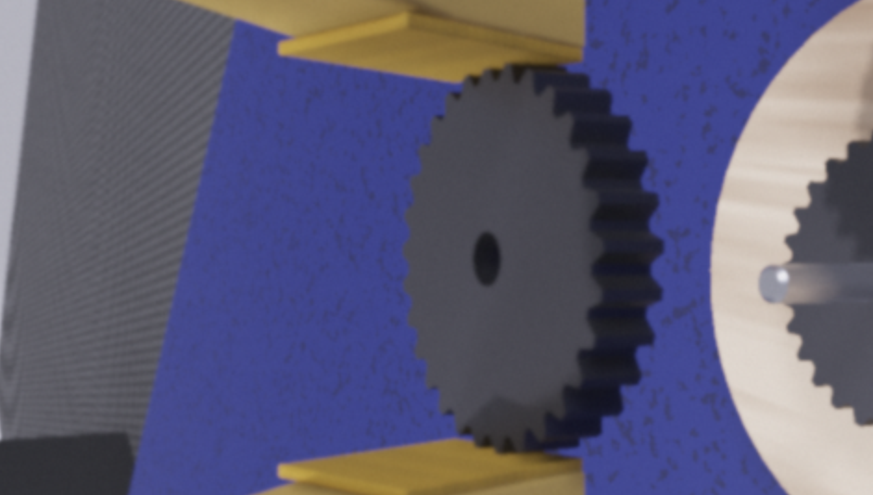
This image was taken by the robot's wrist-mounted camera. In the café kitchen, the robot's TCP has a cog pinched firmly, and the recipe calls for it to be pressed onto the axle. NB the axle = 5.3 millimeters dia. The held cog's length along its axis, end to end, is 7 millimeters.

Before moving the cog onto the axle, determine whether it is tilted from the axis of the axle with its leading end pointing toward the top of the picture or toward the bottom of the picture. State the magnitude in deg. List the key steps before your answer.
Leading end at x=541, y=258
10 mm back along its center line: x=466, y=259
If it were straight, that would be at x=468, y=259
The difference has a component of 0.1 px toward the bottom of the picture
At about 8.69 px/mm, that's 0.1 / 8.69 = 0.0 mm
Its back end leans asin(0.0 / 10) = 0° that way
So: 0 deg
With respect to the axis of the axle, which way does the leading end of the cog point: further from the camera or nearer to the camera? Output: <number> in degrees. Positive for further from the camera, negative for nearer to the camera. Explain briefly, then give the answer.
If it were straight, the cog would be seen about 55° from end-on
It's seen about 57° from end-on
Its back end leans 57 - 55 = 2° further from the camera, so its leading end points nearer to the camera
So: -2
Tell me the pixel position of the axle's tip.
x=768, y=284
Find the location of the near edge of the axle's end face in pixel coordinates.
x=780, y=284
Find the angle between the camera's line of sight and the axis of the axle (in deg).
45 deg
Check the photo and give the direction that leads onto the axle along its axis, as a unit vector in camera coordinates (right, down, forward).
[0.91, 0.00, 0.41]
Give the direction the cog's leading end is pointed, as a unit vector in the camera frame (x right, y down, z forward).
[0.92, -0.01, 0.38]
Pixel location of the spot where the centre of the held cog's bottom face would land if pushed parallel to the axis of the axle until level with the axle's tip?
x=769, y=258
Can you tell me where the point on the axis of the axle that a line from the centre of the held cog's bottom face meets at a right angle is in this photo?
x=540, y=287
